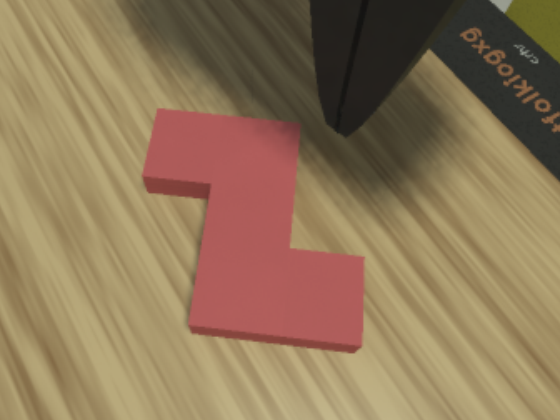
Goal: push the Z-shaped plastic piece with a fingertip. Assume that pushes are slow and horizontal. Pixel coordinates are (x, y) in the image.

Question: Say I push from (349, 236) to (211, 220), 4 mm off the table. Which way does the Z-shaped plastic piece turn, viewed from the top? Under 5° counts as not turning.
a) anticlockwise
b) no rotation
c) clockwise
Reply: b

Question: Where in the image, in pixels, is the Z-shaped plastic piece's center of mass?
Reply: (249, 222)

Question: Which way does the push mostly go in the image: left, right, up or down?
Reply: left
